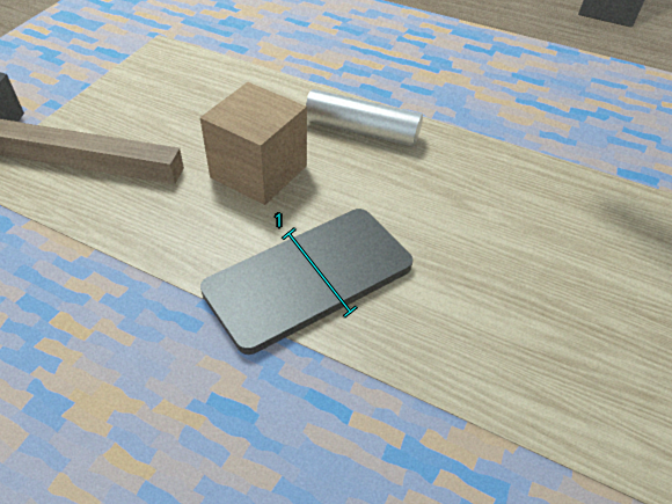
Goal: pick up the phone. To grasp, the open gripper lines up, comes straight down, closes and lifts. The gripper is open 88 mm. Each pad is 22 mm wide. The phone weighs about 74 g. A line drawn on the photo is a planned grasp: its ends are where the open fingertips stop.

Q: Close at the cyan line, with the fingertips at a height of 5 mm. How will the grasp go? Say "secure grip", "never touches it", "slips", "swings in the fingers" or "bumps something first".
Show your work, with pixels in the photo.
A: Open fingertips: [288, 233] and [350, 311]
Way in: clear.
The fingers overlap it by 4 mm from their tips.
Width at the pads: 71 mm
Once gripped, the pads press on it head-on.
Weight: about 74 g
Center of mass: [308, 275], 9 mm horizontally from the middle of where it's gripped
The pads can hold that.
Answer: secure grip
